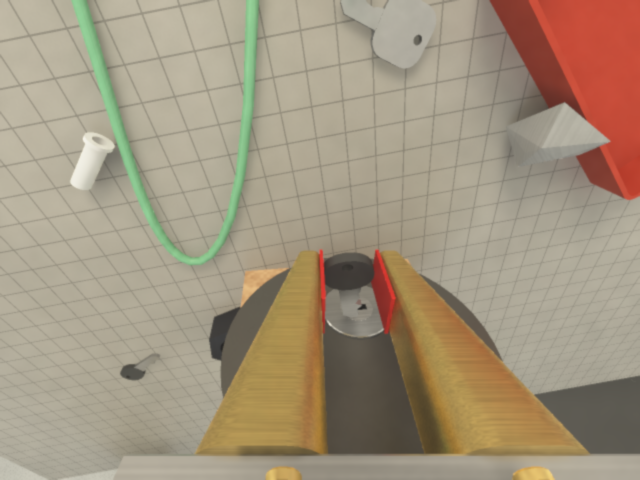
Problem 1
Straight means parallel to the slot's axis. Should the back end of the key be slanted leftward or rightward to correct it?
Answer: It should be slanted rightward.
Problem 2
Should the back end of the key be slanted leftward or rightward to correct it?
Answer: It should be slanted rightward.
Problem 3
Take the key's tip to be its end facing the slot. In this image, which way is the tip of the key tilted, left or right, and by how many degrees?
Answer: Right, 5.7 degrees
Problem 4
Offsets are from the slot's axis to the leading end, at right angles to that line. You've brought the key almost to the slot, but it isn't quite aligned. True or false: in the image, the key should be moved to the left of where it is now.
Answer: False
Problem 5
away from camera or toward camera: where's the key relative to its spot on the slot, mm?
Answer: toward camera, 4.8 mm
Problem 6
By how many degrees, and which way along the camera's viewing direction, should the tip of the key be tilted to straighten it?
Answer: 15.6° toward the camera
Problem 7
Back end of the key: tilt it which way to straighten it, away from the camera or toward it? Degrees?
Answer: Away from the camera, 15.6°
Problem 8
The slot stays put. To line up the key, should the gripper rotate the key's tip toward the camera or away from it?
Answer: Rotate the tip 15.6° toward the camera.
